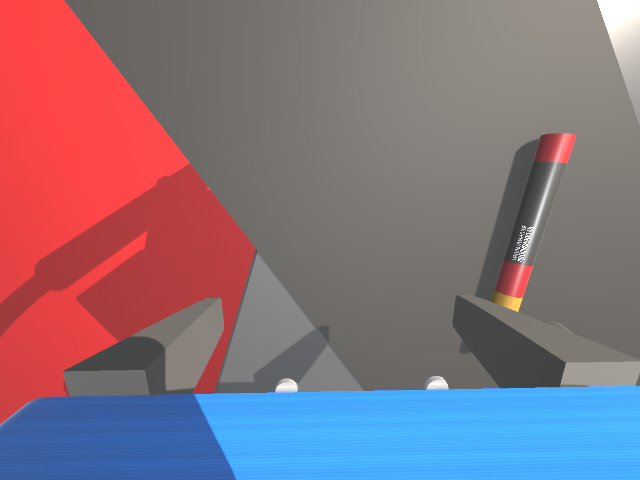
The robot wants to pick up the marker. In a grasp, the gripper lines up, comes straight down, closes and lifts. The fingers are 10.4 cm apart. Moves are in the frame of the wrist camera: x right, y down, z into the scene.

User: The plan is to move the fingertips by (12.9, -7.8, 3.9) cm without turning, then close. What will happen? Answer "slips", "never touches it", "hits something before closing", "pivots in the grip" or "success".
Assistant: success
